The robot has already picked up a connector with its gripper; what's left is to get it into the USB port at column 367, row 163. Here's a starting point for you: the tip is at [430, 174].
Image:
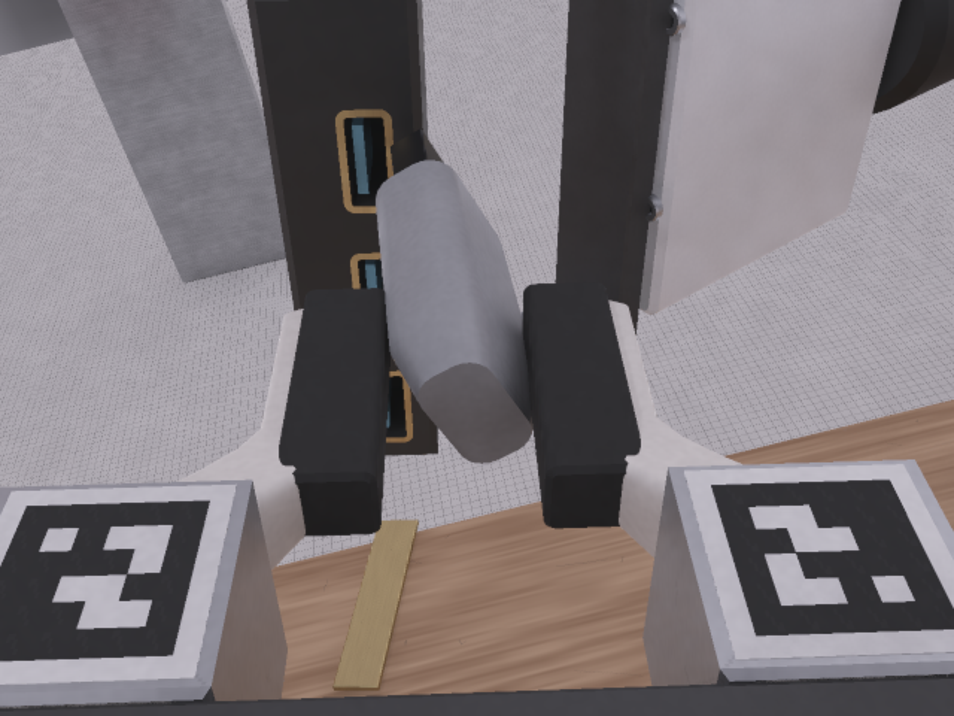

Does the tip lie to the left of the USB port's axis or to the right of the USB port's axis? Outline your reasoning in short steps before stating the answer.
Tip at [430, 174], USB port at [367, 163]
Gap along the axis ≈ 3.3 mm
Pushed straight in, it lands at [430, 161]
Its miss has a component of 63.1 px to the right
Scale that way ≈ 7.99 px/mm
Offset = 63.1 / 7.99 = 7.9 mm
So: Right
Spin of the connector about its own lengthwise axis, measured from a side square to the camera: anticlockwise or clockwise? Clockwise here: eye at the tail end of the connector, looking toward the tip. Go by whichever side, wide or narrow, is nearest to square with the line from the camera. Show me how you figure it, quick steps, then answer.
Across its tip, its midline runs from [414, 183] to [446, 165]
Square to the camera, that would run from [412, 177] to [448, 171]
So it's rolled about 21° anticlockwise
So: Anticlockwise
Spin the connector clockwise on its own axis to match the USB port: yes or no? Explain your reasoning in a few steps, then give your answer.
Across its tip, its midline runs from [414, 183] to [446, 165]
Matched to the USB port, that would run from [412, 175] to [448, 173]
So it's rolled about 29° anticlockwise
So: Yes
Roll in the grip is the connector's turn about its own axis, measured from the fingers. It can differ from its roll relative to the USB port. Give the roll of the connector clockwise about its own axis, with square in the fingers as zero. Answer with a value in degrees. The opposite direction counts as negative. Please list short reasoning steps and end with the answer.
Across its tip, its midline runs from [414, 183] to [446, 165]
Square in the fingers, that would run from [412, 175] to [448, 173]
So it's rolled about 29° anticlockwise
So: -29
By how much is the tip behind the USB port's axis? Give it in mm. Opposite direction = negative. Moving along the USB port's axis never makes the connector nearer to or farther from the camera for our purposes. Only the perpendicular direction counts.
-0.9
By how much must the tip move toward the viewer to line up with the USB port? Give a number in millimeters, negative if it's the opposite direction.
-0.9
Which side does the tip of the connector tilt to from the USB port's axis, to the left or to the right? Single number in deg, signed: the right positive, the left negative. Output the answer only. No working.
-5
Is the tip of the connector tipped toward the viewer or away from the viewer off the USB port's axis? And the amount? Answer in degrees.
Away, 1°
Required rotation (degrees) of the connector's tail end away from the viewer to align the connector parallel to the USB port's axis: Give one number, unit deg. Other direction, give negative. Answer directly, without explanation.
+1
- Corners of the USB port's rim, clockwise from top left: [342, 117], [383, 116], [390, 205], [351, 206]
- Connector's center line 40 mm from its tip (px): [469, 380]
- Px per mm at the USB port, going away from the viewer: 7.1
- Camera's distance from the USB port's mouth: 13.0 cm
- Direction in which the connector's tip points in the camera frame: [-0.13, -0.62, 0.78]
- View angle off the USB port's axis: 28°
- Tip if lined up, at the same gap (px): [365, 176]
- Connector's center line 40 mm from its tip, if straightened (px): [429, 385]
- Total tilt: 5°
